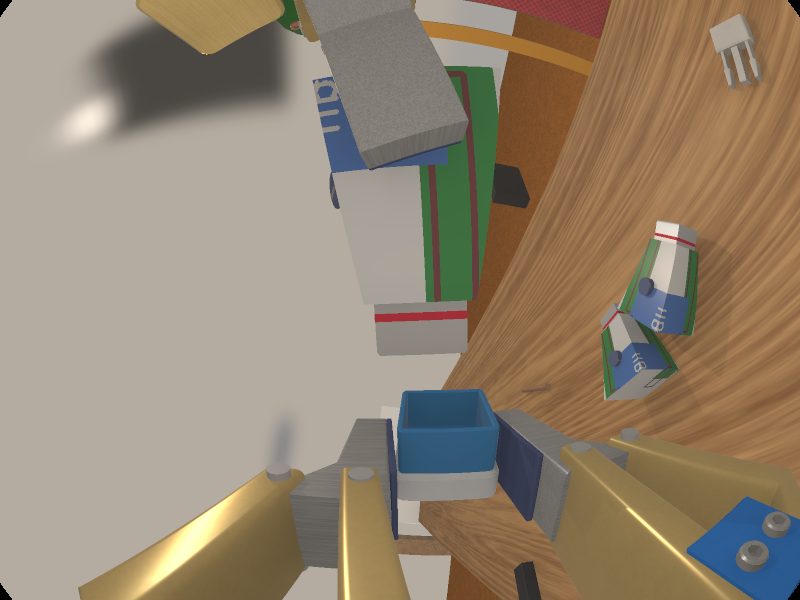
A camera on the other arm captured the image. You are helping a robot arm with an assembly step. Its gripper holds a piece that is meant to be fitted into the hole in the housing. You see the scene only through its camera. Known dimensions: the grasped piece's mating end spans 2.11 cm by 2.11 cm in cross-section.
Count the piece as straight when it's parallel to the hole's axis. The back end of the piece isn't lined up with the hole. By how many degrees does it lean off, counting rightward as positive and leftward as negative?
-2°
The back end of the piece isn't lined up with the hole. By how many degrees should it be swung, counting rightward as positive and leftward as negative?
+2°
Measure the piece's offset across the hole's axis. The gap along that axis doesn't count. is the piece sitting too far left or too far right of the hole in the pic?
too far left
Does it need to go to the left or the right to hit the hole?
right
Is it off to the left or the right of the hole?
left
